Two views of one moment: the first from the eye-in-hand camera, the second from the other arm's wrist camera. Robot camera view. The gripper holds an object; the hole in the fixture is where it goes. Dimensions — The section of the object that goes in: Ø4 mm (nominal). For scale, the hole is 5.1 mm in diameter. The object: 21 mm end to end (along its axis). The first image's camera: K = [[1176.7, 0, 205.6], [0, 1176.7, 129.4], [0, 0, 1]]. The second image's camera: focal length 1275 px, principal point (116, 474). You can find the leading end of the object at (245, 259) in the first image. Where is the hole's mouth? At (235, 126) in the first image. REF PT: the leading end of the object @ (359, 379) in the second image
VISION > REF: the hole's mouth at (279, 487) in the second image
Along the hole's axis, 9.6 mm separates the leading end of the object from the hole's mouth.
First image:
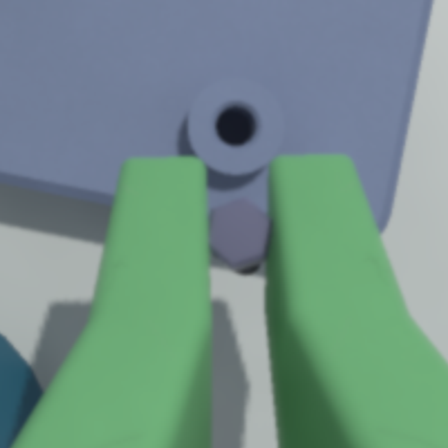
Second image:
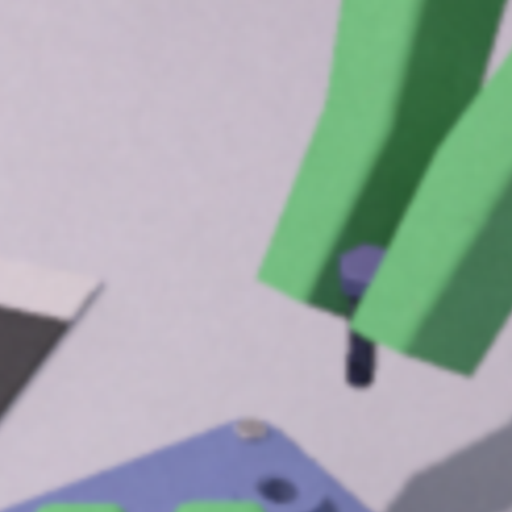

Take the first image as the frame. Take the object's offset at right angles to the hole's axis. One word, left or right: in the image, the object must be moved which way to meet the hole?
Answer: left
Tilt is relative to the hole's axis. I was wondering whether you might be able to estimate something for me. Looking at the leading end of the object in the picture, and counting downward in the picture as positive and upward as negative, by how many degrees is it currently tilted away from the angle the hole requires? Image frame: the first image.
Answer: +12°
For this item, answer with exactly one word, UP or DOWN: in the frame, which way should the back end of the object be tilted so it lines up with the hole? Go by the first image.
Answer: DOWN
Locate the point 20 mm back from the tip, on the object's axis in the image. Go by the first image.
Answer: (239, 233)
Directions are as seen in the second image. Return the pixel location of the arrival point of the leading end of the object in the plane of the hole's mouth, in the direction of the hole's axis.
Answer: (351, 435)
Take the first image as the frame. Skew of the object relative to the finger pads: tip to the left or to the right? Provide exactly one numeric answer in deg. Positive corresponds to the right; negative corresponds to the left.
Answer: 4
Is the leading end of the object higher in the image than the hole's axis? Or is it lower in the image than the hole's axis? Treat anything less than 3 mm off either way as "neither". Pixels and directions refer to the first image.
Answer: lower
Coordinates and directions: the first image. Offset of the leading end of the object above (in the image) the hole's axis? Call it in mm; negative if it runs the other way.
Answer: -16
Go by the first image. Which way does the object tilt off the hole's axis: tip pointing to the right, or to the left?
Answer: right
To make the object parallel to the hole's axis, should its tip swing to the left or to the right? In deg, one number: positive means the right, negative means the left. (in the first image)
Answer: -5
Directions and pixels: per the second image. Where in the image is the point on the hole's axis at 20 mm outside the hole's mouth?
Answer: (292, 363)
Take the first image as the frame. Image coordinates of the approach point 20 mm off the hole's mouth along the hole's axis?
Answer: (243, 119)
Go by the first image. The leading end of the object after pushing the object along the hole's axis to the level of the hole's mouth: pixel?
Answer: (241, 252)
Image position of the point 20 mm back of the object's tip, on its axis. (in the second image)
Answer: (367, 268)
